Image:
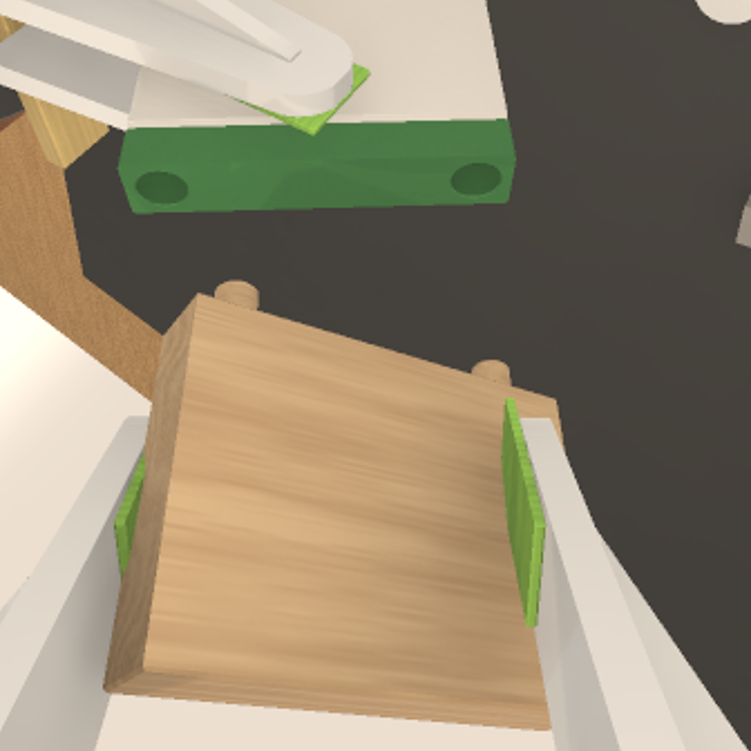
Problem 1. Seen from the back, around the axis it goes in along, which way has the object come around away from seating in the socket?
Clockwise
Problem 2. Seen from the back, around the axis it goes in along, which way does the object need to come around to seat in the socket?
Counterclockwise
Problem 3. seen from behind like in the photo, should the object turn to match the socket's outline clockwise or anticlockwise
anticlockwise
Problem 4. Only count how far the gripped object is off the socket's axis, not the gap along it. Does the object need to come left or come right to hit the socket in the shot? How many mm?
Left, 7 mm
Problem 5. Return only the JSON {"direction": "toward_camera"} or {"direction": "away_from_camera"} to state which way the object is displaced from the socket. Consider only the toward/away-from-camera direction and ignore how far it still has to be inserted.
{"direction": "away_from_camera"}
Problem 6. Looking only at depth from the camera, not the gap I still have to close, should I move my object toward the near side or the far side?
Toward the near side.
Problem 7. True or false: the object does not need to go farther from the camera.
True
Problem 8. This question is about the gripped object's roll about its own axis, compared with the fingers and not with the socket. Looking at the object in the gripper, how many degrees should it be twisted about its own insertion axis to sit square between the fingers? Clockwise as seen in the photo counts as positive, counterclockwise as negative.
-31.5°
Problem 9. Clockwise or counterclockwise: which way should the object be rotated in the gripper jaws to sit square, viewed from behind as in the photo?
Counterclockwise
